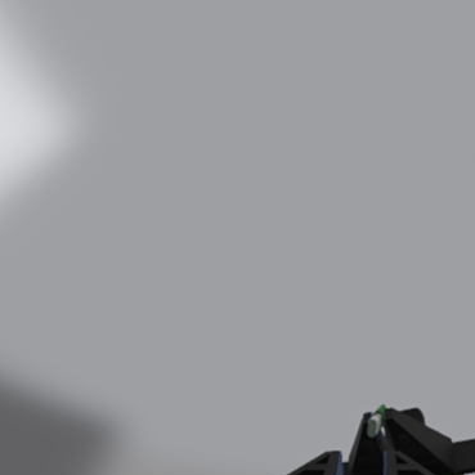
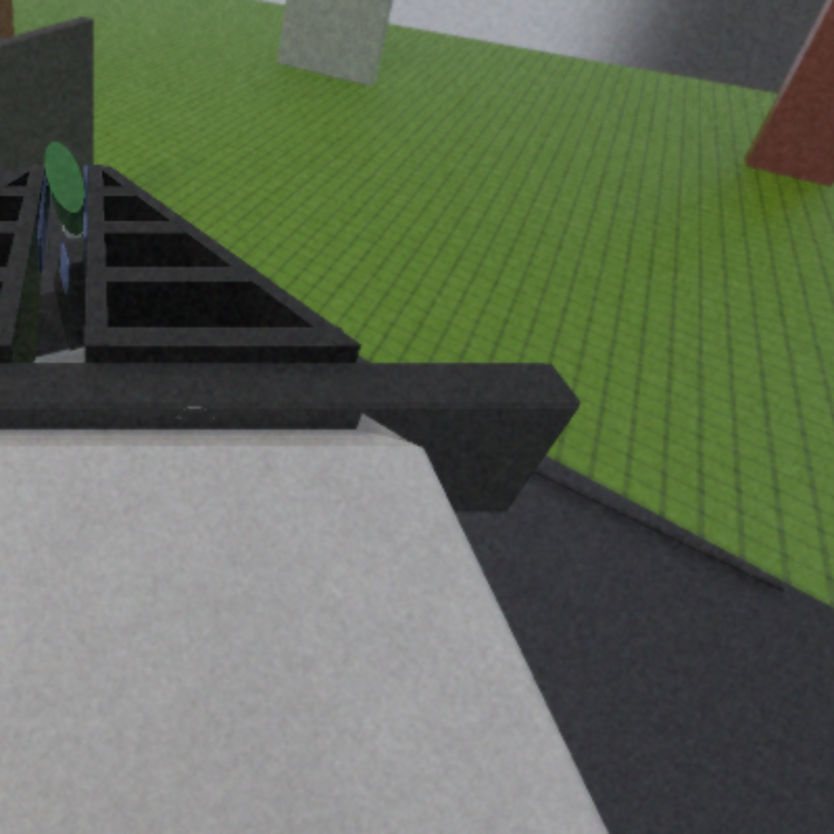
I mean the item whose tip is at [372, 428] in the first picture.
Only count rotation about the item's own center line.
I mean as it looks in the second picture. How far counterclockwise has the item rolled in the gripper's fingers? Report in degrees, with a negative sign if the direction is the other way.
19
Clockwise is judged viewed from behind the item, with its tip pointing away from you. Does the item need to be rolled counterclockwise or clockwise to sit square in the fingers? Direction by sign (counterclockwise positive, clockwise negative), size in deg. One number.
-19
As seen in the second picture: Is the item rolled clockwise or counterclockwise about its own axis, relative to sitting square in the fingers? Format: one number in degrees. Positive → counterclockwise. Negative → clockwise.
19
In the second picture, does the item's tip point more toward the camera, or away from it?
Away
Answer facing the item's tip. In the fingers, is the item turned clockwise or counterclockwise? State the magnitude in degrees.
Clockwise, 19°
